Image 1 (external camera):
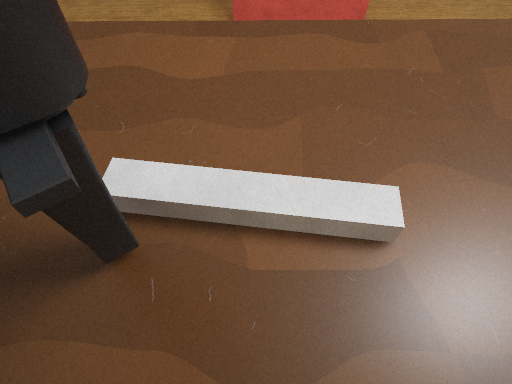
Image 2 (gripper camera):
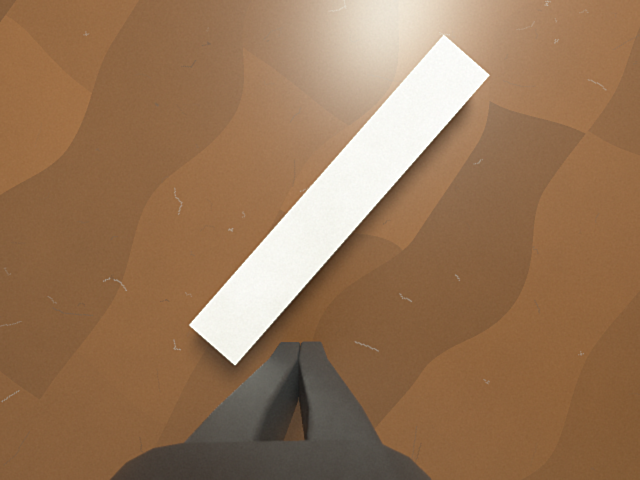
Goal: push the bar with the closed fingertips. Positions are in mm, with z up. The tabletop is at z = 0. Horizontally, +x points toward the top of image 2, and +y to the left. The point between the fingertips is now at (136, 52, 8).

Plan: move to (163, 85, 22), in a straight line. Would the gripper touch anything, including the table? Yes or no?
Yes

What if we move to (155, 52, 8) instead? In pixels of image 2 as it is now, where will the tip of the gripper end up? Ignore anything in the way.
(300, 318)

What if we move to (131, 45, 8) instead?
(318, 373)

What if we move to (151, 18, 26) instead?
(388, 339)

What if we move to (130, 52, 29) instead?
(298, 397)
